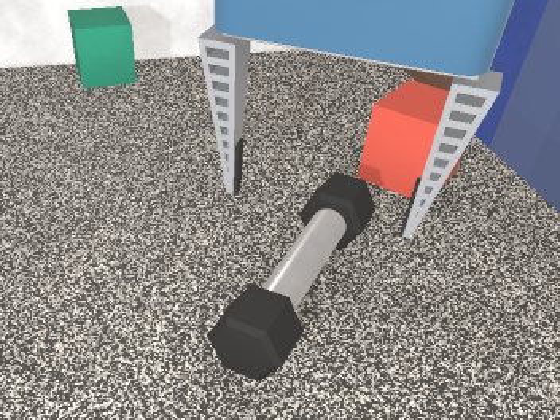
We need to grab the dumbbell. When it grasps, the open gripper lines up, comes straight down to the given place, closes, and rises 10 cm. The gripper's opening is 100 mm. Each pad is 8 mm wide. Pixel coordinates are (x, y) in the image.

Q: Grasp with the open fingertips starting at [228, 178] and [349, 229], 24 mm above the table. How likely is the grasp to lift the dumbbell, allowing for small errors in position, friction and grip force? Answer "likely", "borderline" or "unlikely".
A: unlikely
